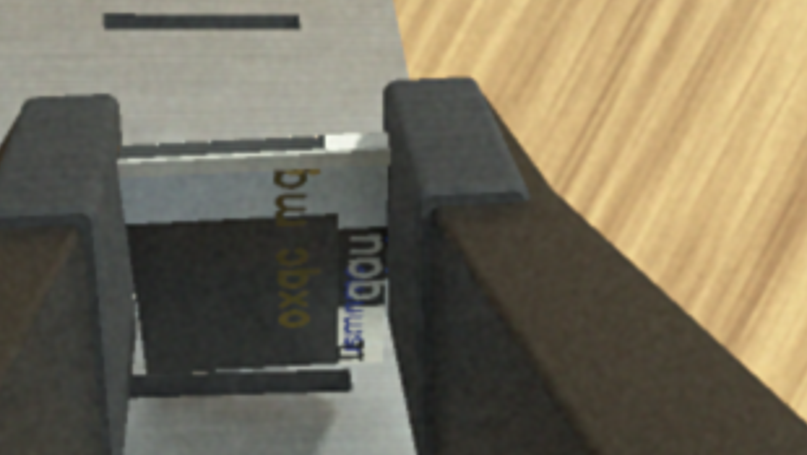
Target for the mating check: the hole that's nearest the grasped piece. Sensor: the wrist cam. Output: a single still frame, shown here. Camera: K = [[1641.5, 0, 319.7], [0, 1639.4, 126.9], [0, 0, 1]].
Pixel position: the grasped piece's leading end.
(264, 361)

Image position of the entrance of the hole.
(232, 383)

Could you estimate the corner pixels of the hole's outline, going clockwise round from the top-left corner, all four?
(111, 375), (350, 368), (353, 391), (111, 399)

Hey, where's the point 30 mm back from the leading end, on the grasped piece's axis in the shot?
(254, 161)

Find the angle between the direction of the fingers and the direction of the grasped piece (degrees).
64°

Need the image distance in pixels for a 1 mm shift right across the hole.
9.7

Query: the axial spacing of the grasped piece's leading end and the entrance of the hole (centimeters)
0.37 cm

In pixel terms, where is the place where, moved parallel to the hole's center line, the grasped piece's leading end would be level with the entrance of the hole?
(261, 382)

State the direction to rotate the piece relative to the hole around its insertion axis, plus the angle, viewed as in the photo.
counterclockwise, 2°

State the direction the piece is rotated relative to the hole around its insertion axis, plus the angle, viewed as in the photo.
clockwise, 2°

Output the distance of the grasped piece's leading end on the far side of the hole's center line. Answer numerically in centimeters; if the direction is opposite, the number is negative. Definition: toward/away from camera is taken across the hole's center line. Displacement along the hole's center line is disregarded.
0.05

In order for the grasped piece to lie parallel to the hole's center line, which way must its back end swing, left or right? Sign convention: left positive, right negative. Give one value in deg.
-6

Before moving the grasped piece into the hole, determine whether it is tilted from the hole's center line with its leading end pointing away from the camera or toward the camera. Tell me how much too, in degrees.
away, 1°

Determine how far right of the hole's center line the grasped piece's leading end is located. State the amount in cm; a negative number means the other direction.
0.30

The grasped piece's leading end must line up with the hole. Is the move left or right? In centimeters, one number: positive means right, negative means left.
-0.30
